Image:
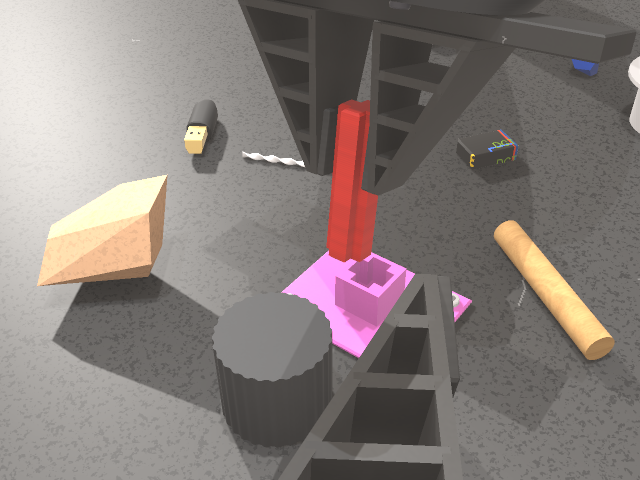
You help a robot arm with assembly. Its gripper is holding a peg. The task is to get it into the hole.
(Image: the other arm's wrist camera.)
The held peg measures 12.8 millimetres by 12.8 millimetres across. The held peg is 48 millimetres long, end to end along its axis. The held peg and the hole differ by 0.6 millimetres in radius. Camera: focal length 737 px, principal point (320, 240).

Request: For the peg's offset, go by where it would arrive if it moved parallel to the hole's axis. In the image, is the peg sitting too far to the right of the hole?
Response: No
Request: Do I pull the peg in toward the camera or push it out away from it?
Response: Push it out away from the camera, 10.5 mm.
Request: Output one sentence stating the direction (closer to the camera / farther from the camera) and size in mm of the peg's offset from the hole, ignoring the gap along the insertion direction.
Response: The peg is 10.5 mm closer to the camera.
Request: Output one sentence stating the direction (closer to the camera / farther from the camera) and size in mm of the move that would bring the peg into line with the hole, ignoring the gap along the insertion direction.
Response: Move it 10.5 mm farther from the camera.
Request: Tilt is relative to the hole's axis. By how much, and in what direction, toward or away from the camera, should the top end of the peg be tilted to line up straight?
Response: 10° toward the camera
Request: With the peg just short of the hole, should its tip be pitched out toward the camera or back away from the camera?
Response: Back away from the camera
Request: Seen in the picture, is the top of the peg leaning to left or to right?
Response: right
